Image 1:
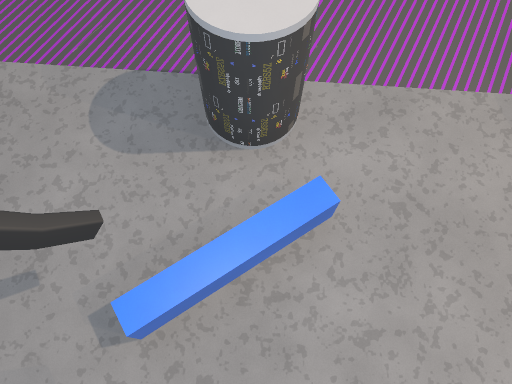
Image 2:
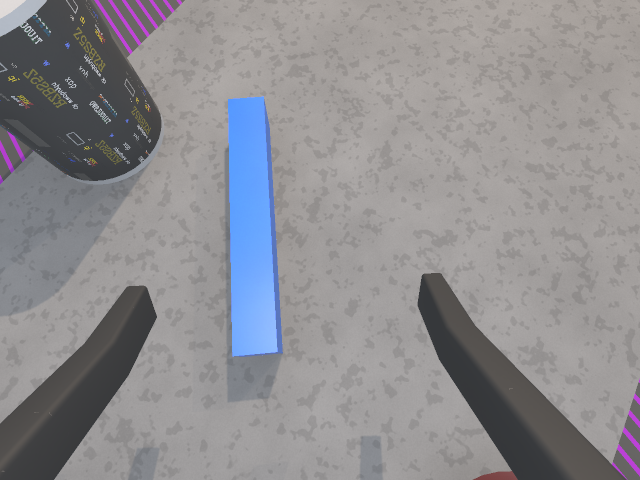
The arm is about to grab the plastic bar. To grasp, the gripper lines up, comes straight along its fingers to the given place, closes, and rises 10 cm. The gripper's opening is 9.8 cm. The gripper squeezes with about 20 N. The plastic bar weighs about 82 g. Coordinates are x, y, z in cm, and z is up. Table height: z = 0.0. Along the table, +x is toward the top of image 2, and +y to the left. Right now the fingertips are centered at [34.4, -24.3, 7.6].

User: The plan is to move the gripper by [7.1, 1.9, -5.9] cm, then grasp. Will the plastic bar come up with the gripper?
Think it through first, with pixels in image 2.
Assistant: Open fingertips: [180, 195] and [349, 188]
Their height above the table: 1.7 cm
Way in: clear.
The fingers overlap it by 2.7 cm from their tips.
Width at the pads: 2.1 cm
Once gripped, the pads press on it head-on.
Weight: about 82 g
Center of mass: [254, 220]
The pads can hold that.
Answer: Yes.
